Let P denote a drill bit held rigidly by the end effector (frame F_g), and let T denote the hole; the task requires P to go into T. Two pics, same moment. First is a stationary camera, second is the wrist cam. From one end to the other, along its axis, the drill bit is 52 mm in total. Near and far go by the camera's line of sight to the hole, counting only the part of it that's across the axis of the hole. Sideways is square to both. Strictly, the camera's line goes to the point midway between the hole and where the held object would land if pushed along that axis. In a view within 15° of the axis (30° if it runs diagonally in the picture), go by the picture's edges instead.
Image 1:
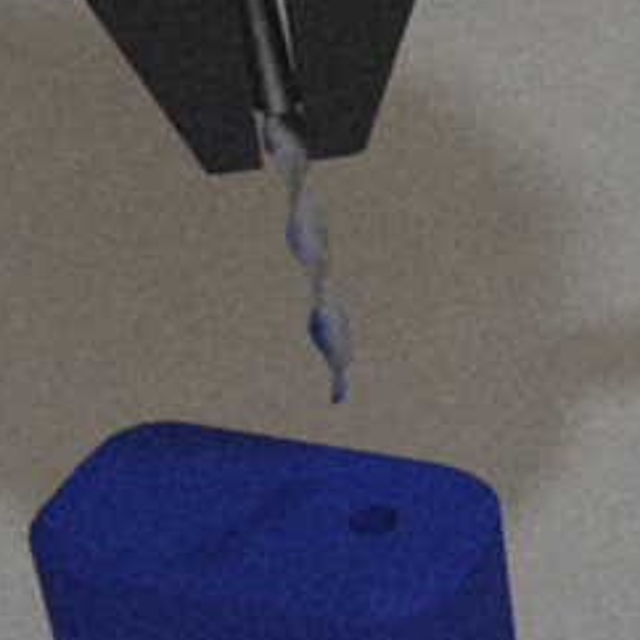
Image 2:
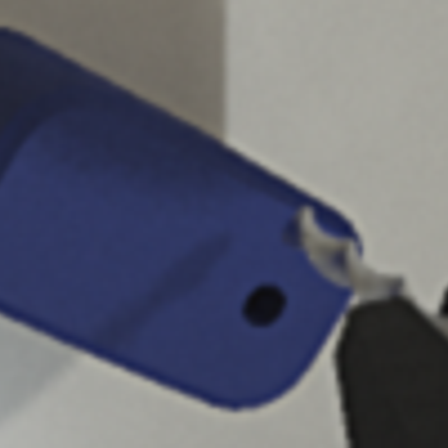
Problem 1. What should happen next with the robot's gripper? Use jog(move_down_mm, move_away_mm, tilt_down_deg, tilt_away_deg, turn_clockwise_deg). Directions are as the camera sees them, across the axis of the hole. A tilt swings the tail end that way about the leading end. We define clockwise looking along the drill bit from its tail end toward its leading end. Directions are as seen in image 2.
jog(7.6, 7.1, -2, 3, 0)
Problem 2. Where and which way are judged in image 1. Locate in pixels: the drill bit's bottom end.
(344, 391)
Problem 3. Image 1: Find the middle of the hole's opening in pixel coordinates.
(372, 520)
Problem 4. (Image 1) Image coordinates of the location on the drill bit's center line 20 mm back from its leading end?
(298, 196)
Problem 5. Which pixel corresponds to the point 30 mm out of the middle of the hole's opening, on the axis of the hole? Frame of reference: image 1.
(325, 221)
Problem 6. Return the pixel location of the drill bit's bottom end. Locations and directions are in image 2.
(296, 224)
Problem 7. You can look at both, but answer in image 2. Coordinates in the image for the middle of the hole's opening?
(264, 305)
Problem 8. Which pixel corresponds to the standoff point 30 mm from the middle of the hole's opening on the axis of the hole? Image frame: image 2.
(424, 438)
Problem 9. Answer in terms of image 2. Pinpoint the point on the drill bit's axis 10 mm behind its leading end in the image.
(342, 260)
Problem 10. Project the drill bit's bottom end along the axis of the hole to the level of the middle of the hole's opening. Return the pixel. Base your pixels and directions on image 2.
(264, 204)
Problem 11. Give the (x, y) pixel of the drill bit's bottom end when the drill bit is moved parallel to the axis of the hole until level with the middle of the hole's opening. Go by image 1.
(354, 454)
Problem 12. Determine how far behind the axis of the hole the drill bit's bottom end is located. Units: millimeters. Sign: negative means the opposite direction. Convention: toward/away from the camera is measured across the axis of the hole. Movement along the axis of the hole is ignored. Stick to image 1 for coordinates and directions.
10
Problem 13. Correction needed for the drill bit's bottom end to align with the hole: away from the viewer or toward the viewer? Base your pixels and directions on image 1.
Toward
